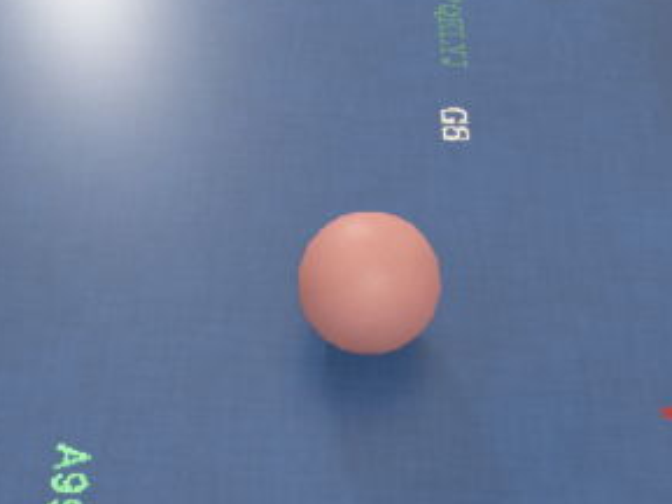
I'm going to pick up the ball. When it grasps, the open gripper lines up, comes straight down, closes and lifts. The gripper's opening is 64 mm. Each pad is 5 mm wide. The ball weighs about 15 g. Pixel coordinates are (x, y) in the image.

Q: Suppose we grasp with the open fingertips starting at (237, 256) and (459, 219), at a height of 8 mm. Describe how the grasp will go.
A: The fingers miss it, and close on air.
